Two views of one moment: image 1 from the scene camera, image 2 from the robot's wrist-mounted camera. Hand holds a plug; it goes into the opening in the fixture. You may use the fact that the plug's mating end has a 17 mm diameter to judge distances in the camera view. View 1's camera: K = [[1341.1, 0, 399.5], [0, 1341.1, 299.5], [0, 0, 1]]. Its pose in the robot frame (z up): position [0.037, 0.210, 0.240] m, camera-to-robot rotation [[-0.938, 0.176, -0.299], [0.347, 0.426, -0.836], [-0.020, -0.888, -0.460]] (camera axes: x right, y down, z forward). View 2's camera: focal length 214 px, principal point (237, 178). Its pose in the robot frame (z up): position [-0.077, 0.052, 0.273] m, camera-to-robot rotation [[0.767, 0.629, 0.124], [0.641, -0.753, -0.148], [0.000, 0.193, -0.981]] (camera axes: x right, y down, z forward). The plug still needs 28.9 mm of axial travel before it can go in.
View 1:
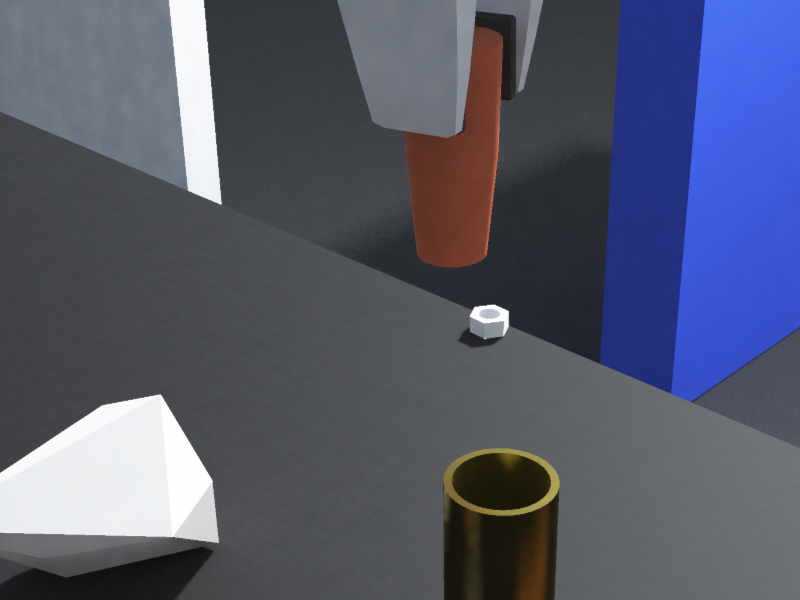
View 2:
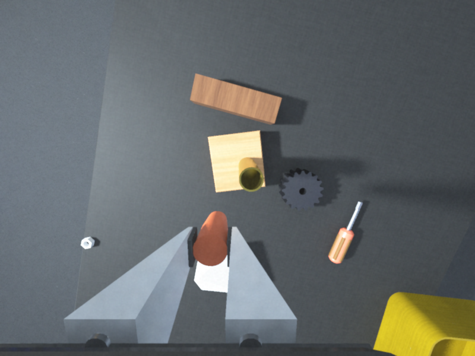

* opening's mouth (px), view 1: (501, 480)
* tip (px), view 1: (451, 252)
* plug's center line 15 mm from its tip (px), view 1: (451, 178)
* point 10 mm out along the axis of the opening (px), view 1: (502, 433)
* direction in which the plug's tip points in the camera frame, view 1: [0.02, 0.89, 0.46]
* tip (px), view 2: (217, 219)
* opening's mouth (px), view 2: (251, 179)
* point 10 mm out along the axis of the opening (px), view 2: (252, 182)
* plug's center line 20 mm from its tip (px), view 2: (214, 232)
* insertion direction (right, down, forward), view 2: [0.00, -0.19, 0.98]
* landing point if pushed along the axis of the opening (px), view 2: (220, 206)
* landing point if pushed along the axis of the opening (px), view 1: (452, 383)
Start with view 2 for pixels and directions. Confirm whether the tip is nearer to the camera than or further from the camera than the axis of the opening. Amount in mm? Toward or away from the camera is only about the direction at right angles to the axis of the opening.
24.0 mm further
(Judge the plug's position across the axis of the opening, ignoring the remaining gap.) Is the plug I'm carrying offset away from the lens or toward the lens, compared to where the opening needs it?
It's offset away from the lens.
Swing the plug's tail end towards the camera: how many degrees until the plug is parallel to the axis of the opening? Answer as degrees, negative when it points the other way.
0
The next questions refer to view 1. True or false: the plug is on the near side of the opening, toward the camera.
False
